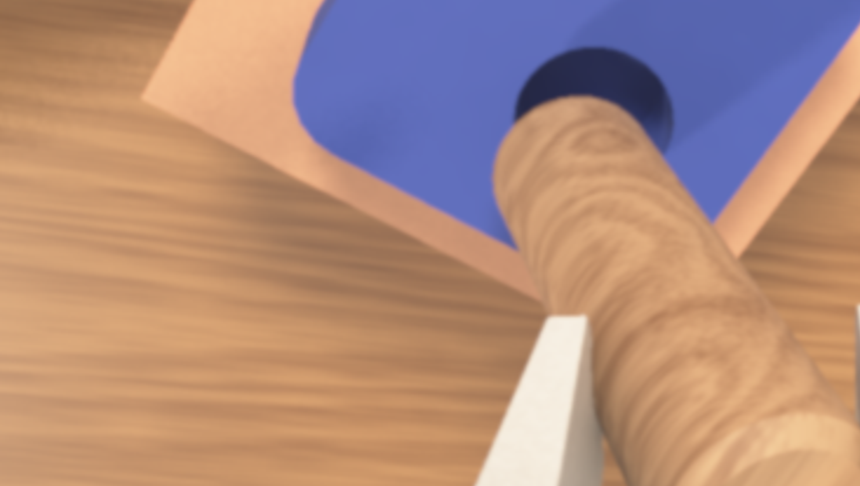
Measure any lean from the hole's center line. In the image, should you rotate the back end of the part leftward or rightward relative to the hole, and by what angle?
Leftward, 10.6°
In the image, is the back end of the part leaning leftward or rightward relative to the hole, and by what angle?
Rightward, 10.6°
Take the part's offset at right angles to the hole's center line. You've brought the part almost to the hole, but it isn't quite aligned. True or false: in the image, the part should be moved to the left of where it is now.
False
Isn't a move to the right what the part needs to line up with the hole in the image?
Yes
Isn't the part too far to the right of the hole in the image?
No
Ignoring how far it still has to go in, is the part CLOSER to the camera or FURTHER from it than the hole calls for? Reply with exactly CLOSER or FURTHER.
FURTHER
